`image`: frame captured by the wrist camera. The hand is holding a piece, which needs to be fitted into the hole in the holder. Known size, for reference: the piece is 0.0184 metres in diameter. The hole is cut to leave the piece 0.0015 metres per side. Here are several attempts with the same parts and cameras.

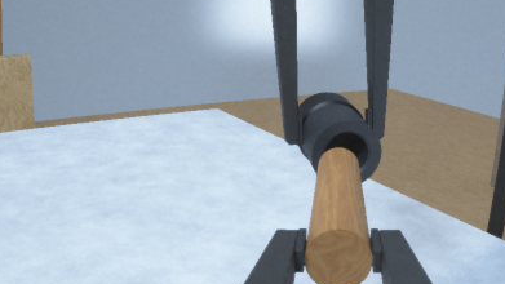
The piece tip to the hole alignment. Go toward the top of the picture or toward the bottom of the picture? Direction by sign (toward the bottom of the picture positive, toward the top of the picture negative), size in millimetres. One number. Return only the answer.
-0.1

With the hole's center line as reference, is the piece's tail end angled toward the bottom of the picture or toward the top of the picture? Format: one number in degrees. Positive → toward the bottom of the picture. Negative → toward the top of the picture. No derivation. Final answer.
-8

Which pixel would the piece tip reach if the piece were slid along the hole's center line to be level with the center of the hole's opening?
(331, 156)

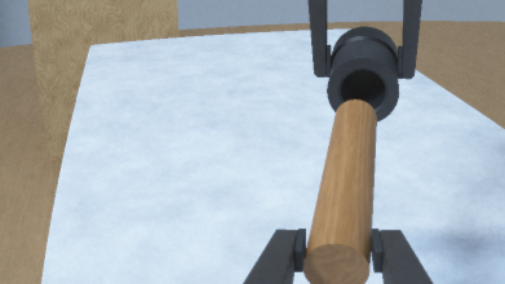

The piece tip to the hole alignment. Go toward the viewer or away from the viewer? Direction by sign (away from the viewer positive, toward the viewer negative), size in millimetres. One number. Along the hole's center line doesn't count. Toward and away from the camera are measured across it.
-2.5

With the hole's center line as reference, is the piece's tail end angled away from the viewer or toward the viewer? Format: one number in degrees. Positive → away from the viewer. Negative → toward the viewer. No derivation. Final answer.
-1

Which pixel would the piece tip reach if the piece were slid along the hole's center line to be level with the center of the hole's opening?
(357, 96)

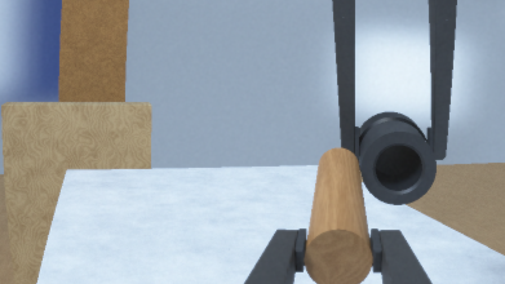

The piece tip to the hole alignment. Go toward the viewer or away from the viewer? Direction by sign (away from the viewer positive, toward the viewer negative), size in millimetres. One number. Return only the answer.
6.7

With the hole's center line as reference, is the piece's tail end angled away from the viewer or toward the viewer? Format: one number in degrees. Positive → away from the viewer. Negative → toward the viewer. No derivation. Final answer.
0

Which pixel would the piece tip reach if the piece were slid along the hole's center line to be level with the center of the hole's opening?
(338, 167)

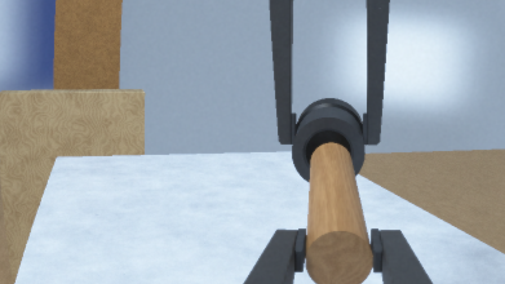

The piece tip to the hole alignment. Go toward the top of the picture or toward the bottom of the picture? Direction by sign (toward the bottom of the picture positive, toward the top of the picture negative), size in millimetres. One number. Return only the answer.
-1.4

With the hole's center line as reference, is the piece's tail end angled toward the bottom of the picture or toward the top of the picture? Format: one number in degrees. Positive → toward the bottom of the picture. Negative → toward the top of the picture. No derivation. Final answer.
0

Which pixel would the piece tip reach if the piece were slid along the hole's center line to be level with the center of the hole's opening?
(331, 156)

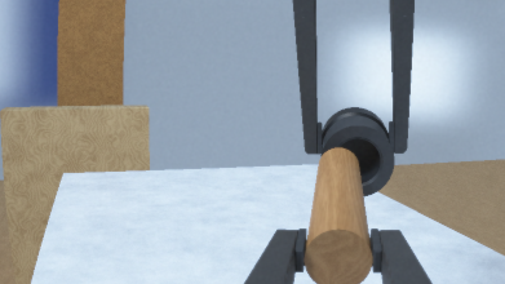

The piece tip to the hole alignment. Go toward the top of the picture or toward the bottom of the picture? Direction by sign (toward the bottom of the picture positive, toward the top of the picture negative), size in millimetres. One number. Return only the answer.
-0.5

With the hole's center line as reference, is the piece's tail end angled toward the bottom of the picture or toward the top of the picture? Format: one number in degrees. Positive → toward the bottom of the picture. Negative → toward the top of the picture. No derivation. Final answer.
0

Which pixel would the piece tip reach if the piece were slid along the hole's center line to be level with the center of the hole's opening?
(338, 163)

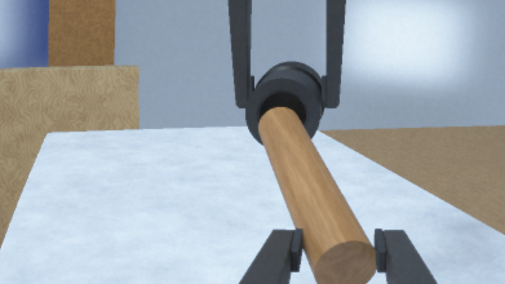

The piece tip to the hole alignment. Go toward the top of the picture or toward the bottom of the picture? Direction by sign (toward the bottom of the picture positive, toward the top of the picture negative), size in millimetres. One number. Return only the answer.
-1.9

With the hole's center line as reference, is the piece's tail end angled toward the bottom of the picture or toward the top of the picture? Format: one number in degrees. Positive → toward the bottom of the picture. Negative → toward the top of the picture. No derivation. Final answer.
9

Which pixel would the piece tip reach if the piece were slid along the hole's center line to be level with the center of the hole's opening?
(282, 119)

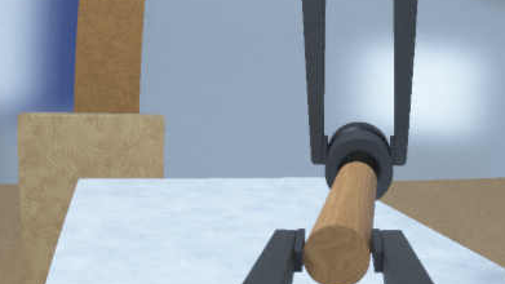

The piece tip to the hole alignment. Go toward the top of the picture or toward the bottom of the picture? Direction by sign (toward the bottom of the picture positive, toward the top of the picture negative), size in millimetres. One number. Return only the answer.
2.2

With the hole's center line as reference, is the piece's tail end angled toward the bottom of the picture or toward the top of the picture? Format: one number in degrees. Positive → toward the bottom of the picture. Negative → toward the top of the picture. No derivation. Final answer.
-3

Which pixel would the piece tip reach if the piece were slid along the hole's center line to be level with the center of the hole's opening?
(356, 168)
